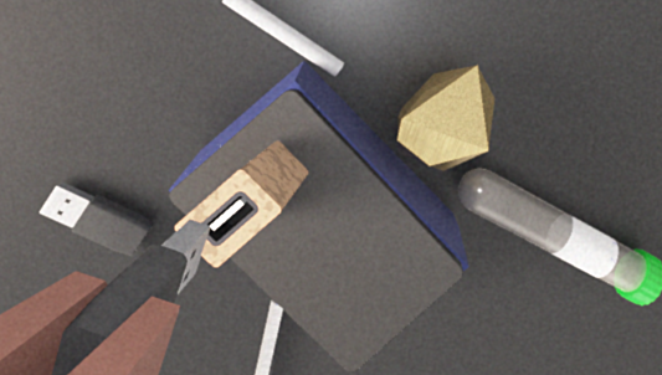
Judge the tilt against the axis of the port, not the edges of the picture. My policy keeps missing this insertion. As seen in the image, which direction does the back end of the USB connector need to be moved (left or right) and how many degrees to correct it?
Right, 6 degrees
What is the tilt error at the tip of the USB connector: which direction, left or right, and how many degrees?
Right, 6°
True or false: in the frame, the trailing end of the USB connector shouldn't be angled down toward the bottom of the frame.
True
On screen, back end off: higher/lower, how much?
Lower, 8°
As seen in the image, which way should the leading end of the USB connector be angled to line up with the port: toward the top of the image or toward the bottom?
bottom
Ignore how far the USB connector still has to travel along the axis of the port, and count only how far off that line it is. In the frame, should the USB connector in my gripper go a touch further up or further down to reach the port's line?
down
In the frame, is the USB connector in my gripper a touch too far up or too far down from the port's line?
up
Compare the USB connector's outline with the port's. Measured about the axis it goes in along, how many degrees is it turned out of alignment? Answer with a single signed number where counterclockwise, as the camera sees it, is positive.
+27 degrees
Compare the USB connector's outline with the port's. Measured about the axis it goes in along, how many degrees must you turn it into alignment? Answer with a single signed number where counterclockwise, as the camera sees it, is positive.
-27 degrees
